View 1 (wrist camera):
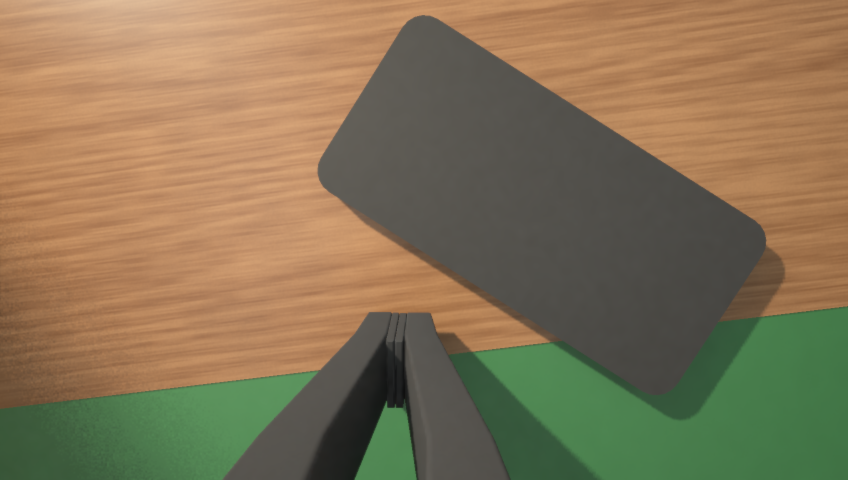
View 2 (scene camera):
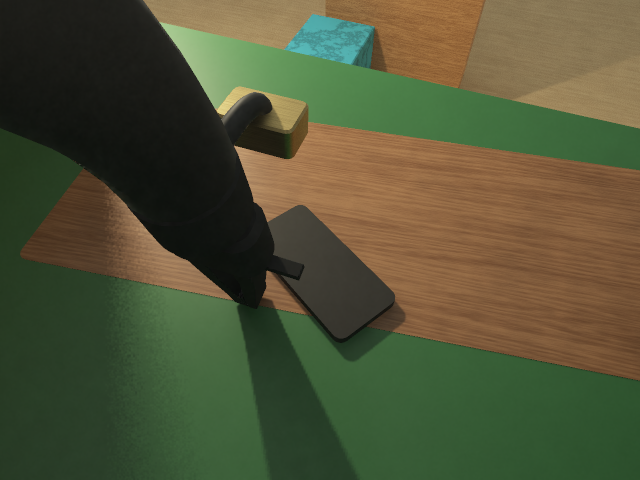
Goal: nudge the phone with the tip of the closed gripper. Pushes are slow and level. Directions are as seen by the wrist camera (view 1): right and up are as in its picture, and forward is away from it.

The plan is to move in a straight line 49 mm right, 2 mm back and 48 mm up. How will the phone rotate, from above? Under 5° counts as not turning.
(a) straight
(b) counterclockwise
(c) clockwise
a
